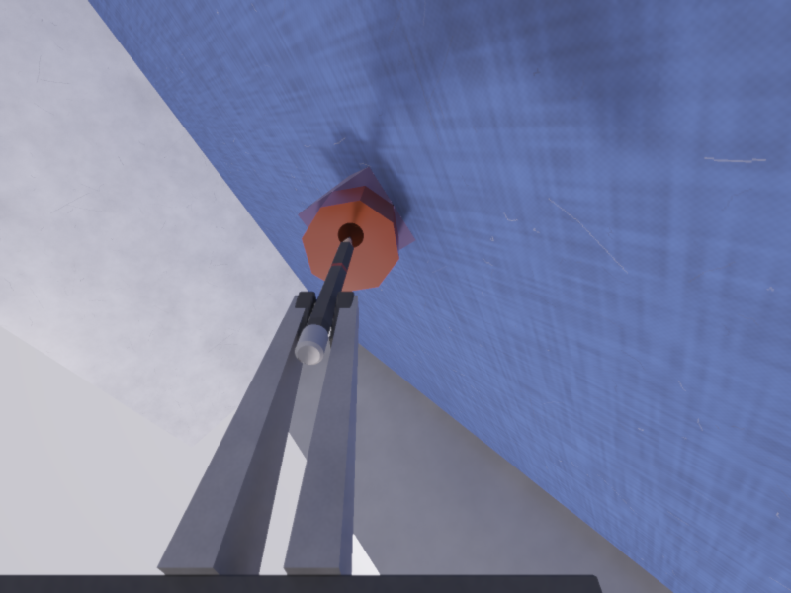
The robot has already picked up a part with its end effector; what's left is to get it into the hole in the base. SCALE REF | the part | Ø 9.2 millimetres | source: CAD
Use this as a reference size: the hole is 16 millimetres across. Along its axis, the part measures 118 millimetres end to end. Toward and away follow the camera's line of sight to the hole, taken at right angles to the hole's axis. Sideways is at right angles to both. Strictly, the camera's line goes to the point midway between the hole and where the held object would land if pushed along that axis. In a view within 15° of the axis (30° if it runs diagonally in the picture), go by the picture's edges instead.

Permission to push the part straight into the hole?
Yes. It's lined up and straight, so slide it straight in.

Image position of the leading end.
(349, 237)

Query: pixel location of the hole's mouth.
(350, 235)

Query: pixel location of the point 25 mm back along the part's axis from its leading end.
(344, 252)

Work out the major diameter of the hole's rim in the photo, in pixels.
27

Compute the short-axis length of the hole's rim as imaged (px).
25

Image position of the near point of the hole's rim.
(355, 223)

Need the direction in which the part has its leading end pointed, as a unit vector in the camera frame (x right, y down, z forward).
[0.00, -0.45, 0.89]

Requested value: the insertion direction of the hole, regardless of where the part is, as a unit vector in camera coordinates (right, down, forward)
[0.00, -0.45, 0.89]

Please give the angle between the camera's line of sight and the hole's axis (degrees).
19

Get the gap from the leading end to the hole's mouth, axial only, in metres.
0.0061

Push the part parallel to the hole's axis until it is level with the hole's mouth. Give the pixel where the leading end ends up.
(350, 234)
